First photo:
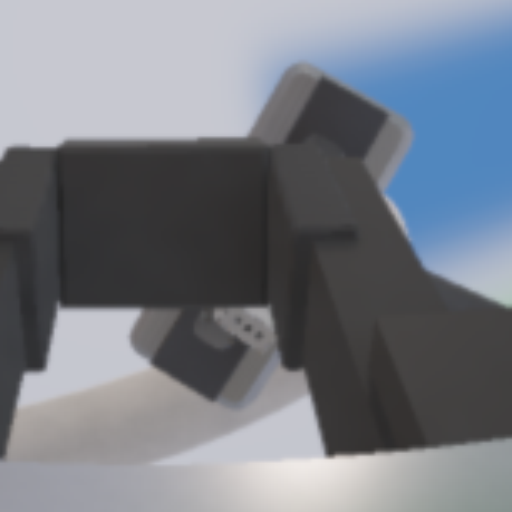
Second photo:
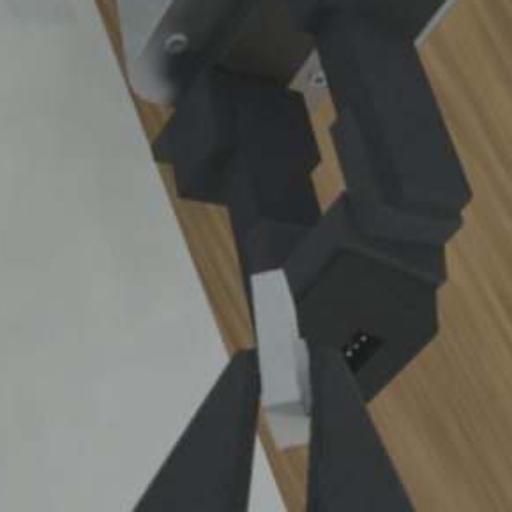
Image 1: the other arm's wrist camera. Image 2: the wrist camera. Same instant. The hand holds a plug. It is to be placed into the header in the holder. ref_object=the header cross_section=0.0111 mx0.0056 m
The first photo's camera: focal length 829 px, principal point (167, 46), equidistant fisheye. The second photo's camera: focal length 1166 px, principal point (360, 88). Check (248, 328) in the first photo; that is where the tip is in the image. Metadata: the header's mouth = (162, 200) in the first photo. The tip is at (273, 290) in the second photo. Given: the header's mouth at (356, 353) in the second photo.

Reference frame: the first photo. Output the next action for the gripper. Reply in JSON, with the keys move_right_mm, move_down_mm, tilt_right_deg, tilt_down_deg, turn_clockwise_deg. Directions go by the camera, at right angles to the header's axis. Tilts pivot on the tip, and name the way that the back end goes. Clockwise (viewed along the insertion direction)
{"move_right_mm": -14.6, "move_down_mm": -23.6, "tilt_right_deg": -1, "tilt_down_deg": 10, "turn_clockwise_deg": 39}

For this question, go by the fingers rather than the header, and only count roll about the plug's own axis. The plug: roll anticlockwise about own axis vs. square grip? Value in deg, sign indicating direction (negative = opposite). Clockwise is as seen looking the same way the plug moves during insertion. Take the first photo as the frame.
+8

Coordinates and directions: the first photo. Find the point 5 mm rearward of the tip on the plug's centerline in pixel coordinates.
(245, 315)

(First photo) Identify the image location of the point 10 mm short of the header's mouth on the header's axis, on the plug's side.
(162, 191)

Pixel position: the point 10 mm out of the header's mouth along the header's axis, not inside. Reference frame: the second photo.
(356, 400)

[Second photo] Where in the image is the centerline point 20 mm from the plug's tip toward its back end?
(285, 401)

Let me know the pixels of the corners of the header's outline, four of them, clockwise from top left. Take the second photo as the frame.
(358, 330), (386, 341), (353, 375), (326, 365)

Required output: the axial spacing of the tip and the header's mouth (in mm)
7.0 mm

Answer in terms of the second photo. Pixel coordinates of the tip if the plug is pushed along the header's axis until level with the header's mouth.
(275, 257)

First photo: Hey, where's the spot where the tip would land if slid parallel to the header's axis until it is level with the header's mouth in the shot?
(252, 341)

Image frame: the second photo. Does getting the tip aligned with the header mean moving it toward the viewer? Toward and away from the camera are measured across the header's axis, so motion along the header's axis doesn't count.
no

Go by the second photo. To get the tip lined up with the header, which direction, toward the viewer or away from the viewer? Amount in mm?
away, 23.9 mm

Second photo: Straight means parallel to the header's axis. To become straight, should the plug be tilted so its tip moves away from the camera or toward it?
It should be tilted so its tip moves away from the camera.

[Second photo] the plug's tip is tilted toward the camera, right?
yes

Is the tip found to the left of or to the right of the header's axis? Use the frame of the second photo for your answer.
left

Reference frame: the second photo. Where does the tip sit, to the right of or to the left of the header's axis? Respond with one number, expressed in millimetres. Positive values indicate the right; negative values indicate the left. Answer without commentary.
-14.2
